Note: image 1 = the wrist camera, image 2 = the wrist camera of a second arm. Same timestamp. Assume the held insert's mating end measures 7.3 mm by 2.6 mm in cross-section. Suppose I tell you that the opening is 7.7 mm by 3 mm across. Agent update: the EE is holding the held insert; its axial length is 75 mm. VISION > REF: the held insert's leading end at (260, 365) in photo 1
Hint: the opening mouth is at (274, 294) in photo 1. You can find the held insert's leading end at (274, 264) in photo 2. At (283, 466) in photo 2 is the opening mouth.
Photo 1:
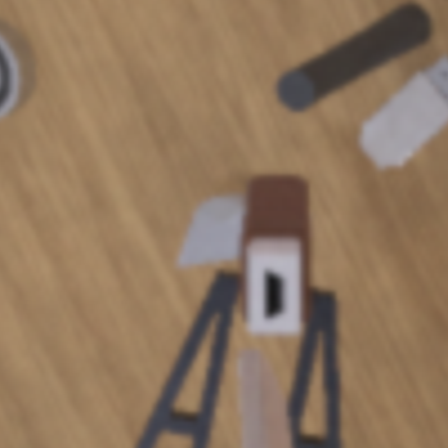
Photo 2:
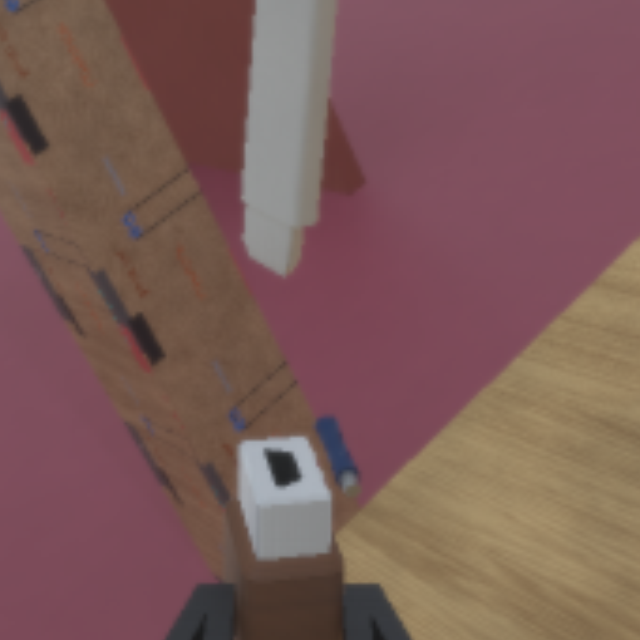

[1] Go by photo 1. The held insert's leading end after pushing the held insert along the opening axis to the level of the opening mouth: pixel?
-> (263, 304)
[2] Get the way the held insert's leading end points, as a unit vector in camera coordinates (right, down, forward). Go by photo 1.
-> [-0.06, -0.29, 0.95]
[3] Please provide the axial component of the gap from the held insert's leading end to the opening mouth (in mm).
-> 23
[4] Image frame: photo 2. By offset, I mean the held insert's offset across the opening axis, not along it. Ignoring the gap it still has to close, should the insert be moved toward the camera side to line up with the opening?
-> No
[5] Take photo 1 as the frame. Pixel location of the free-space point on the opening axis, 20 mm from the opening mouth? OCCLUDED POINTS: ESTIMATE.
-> (272, 346)
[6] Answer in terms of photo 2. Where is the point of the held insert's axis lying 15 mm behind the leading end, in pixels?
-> (286, 112)
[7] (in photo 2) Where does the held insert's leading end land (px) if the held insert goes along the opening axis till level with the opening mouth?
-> (270, 475)
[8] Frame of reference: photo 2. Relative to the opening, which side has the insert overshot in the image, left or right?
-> Left
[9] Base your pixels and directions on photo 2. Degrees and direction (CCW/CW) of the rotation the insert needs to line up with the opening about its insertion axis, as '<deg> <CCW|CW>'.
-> 26 CW
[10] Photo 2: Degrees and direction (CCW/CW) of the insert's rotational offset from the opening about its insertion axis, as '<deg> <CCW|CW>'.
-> 26 CCW
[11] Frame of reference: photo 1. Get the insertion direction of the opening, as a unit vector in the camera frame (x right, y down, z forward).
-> [0.00, -0.28, 0.96]
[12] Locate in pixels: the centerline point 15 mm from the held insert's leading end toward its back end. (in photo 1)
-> (265, 414)
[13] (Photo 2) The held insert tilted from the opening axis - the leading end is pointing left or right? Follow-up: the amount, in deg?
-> 4° left
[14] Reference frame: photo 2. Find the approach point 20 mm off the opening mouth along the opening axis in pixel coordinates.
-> (287, 285)
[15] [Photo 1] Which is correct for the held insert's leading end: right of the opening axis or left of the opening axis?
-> Left
